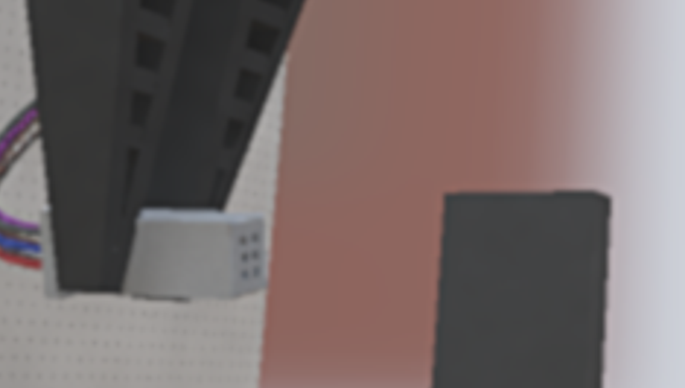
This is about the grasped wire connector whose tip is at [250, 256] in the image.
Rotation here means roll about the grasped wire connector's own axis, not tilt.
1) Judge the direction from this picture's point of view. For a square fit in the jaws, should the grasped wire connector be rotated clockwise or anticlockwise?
Clockwise

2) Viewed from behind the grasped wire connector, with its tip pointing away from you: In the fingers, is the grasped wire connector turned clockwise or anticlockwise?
Clockwise

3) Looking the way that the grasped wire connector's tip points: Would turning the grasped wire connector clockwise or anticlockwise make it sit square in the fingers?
Anticlockwise

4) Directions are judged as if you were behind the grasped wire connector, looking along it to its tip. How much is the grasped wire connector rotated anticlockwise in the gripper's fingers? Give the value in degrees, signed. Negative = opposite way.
-15.9
